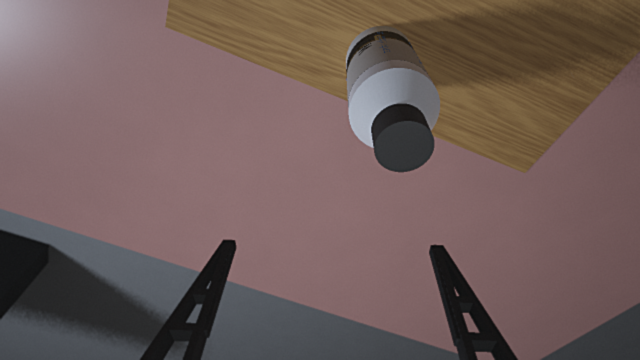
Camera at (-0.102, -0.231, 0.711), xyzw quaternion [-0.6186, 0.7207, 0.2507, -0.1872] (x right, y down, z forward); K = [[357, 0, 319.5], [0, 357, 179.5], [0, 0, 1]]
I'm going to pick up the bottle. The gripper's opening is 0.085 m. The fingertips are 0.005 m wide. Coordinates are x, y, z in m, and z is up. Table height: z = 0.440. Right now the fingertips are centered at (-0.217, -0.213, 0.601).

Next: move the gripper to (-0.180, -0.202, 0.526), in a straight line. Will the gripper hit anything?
Yes
